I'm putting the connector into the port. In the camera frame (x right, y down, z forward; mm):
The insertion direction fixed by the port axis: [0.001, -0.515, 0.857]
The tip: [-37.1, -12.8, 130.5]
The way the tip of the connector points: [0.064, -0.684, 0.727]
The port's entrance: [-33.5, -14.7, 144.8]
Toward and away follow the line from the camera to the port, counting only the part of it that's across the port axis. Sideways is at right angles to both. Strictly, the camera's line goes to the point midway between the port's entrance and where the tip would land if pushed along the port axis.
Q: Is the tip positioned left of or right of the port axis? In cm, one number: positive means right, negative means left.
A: -0.60

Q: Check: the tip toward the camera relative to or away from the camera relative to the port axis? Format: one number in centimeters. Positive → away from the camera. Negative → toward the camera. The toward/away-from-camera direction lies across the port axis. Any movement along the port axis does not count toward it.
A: -0.30

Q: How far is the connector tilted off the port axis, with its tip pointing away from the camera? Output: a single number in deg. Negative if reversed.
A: -12
